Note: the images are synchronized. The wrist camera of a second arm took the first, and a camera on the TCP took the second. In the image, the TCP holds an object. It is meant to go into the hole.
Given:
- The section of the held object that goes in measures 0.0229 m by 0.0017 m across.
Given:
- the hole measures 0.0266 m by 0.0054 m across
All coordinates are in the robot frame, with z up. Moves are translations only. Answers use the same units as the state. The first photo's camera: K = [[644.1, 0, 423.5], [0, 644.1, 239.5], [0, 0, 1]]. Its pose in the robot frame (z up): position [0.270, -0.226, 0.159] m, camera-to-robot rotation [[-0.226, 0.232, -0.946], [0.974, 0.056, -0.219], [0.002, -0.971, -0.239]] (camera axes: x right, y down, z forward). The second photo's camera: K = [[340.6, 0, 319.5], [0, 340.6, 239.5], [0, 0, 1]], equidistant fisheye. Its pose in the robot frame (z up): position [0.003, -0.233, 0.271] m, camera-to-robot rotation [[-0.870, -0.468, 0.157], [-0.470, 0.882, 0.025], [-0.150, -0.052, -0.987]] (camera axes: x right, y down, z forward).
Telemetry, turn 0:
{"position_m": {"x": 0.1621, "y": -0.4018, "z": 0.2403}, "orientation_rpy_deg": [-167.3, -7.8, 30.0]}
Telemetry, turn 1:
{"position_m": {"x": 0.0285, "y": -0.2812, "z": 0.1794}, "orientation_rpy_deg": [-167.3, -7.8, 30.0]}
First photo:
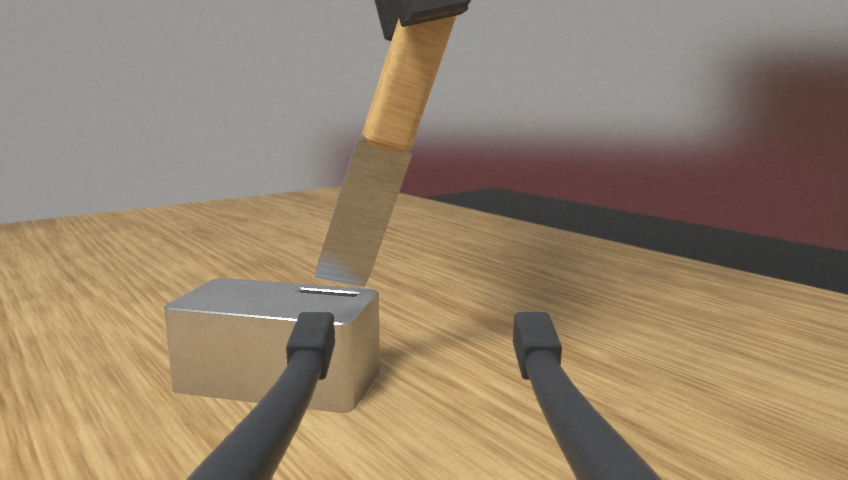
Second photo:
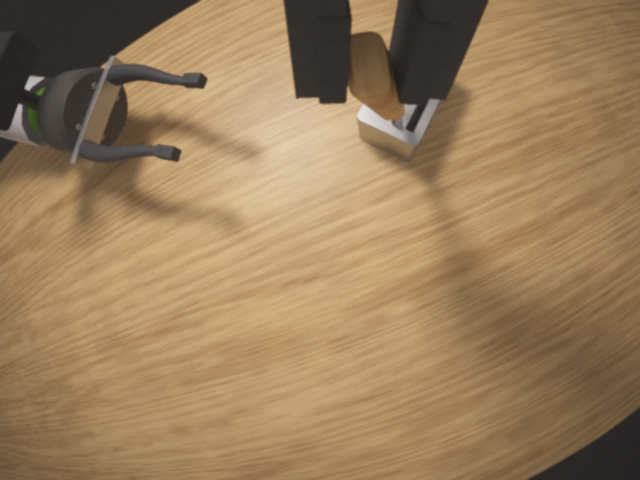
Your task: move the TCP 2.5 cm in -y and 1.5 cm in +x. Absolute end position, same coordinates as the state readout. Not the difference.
{"x": 0.0435, "y": -0.3062, "z": 0.1794}
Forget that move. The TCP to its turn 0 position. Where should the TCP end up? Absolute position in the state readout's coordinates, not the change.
{"x": 0.1621, "y": -0.4018, "z": 0.2403}
